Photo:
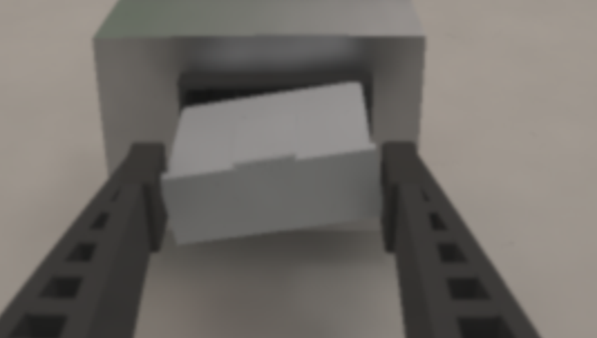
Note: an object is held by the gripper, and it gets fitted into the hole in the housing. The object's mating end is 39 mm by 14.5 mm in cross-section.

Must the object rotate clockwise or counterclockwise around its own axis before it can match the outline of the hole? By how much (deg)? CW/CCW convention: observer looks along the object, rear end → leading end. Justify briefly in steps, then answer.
Across its leading end, its midline runs from (188, 137) to (364, 110)
Matched to the hole, that would run from (185, 124) to (365, 123)
So it's rolled about 9° counterclockwise
=> Clockwise, 9°

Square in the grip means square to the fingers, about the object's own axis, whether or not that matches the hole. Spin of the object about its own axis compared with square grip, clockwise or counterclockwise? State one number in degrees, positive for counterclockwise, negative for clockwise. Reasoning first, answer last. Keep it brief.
Across its leading end, its midline runs from (188, 137) to (364, 110)
Square in the fingers, that would run from (185, 124) to (365, 123)
So it's rolled about 9° counterclockwise
=> +9

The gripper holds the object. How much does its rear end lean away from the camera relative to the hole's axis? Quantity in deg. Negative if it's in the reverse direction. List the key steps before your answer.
Leading end at (275, 123)
20 mm back along its center line: (273, 172)
If it were straight, that would be at (272, 167)
The difference has a component of 4.1 px away from the camera
At about 4.49 px/mm, that's 4.1 / 4.49 = 0.9 mm
Its rear end leans asin(0.9 / 20) = 3° that way, so its leading end points towards the camera
=> +3

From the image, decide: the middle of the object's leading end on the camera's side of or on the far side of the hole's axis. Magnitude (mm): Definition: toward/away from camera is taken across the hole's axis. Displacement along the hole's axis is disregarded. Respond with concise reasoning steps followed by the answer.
Leading end at (275, 123), hole at (275, 120)
Gap along the axis ≈ 2.4 mm
Pushed straight in, it lands at (275, 119)
Its miss has a component of 0.9 px towards the camera
Scale that way ≈ 4.13 px/mm
Offset = 0.9 / 4.13 = 0.2 mm
=> Camera's side, 0.2 mm

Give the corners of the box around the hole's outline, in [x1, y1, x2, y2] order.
[183, 88, 366, 150]

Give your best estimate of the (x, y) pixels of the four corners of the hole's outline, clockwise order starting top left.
(183, 89), (366, 88), (364, 150), (188, 150)

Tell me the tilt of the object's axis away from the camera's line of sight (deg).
28°
